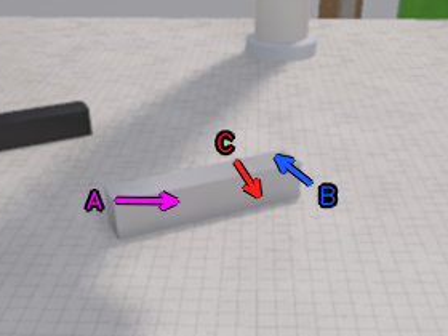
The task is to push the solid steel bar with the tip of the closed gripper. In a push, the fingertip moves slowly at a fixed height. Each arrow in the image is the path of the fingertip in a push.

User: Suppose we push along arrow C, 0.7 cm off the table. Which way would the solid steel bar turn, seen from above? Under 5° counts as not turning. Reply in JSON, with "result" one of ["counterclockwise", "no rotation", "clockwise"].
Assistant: {"result": "clockwise"}
